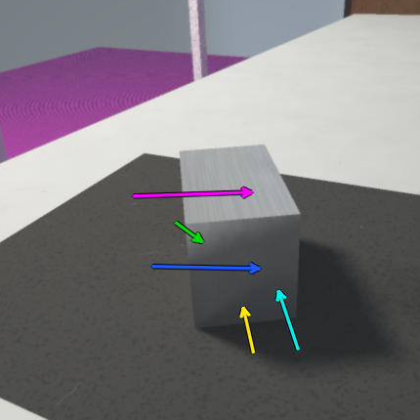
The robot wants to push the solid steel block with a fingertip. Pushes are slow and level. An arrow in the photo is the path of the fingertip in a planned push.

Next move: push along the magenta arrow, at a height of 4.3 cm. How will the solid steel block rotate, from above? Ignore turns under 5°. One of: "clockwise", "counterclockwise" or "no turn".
clockwise
